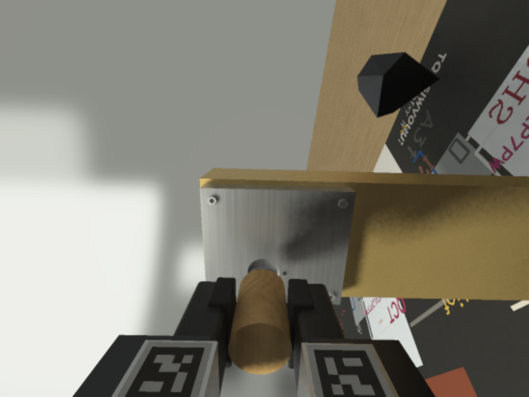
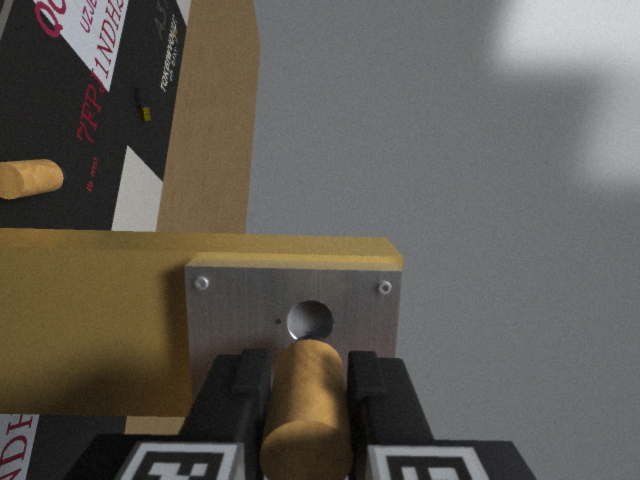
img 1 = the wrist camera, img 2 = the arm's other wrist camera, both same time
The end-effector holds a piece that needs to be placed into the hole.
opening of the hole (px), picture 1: [263, 272]
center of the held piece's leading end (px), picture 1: [262, 278]
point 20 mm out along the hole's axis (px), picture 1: [262, 299]
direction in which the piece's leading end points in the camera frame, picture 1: [-0.01, -0.26, 0.97]
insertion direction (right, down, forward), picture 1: [0.00, -0.30, 0.95]
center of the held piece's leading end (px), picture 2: [310, 353]
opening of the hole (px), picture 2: [310, 322]
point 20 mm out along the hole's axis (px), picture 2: [309, 354]
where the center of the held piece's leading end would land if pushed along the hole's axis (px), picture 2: [310, 334]
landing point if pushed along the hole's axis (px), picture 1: [263, 264]

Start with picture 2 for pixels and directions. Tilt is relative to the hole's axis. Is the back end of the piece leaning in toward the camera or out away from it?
away

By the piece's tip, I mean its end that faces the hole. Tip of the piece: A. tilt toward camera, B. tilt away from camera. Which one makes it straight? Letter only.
B

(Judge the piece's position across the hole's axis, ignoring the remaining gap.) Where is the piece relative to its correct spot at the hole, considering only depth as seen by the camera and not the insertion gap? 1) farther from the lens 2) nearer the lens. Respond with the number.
1

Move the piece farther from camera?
No
